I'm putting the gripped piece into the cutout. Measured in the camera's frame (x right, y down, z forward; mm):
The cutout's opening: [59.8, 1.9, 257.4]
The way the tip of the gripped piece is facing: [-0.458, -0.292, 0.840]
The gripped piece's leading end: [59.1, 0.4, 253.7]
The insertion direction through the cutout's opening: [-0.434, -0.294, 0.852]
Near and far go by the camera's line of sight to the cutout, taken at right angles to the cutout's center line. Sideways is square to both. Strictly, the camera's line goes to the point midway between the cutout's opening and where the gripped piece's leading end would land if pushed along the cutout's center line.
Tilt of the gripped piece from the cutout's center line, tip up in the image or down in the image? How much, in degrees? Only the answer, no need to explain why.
1° down
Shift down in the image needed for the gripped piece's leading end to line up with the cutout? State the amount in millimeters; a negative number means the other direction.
1.4
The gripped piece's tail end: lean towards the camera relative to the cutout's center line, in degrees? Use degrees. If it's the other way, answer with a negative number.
-1
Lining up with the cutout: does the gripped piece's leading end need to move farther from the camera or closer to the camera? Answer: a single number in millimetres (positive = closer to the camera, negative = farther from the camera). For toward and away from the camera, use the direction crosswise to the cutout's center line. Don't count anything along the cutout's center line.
-3.0
